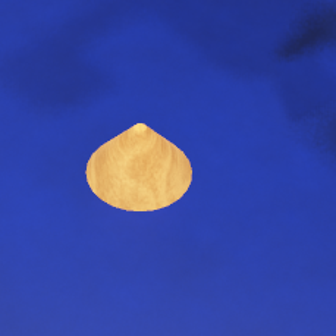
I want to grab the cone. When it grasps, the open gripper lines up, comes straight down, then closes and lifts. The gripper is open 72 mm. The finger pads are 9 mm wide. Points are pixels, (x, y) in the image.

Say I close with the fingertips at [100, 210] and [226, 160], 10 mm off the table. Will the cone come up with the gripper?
No.
